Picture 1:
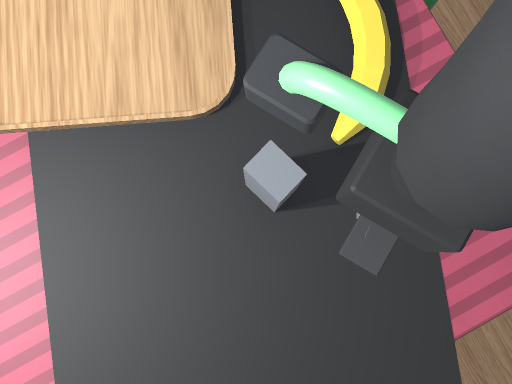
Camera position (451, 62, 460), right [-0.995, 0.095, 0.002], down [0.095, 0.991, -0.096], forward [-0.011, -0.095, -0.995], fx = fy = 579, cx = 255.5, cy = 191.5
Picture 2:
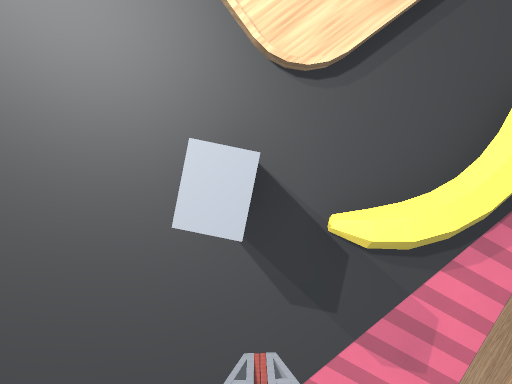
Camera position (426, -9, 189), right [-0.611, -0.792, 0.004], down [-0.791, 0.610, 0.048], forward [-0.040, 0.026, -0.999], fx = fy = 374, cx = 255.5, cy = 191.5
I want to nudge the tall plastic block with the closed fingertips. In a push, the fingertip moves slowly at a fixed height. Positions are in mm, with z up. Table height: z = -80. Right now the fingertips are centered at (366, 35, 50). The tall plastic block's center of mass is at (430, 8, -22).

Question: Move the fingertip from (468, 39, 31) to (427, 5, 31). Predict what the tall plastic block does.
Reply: It starts to tip over.
